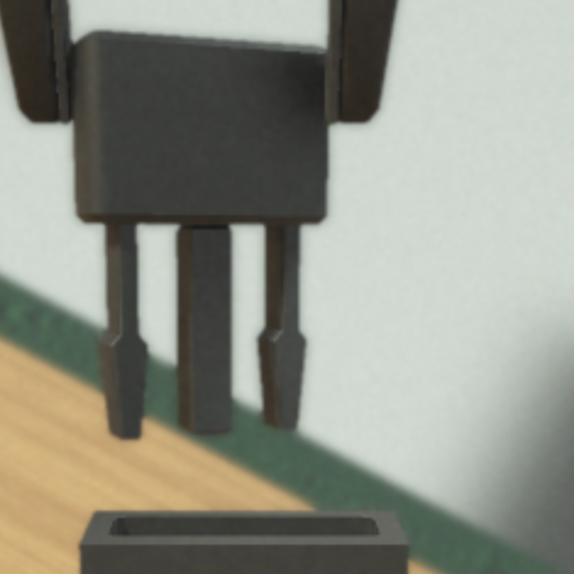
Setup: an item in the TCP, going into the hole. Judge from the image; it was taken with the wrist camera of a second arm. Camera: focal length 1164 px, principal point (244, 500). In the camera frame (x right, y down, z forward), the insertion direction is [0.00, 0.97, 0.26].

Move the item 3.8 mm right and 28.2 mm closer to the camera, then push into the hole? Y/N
No. Tilt the item's back end 2.5° closer to the camera, pivoting on its tip. Roll it 22.4° clockwise, as seen from its back end. Then make that move, and slide it straight in.
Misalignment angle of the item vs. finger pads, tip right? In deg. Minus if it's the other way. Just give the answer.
-0.1
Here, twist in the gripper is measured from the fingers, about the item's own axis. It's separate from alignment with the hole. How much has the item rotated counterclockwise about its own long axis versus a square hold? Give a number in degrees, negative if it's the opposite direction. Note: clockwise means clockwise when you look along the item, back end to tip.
22.4
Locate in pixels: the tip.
(204, 431)
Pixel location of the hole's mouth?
(244, 526)
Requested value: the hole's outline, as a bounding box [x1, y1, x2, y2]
[107, 517, 381, 536]
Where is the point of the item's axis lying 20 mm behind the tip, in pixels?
(204, 248)
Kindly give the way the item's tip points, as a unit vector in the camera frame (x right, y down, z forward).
[0.00, 0.98, 0.22]
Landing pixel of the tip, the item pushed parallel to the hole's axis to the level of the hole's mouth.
(205, 456)
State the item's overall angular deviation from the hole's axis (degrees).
2.5
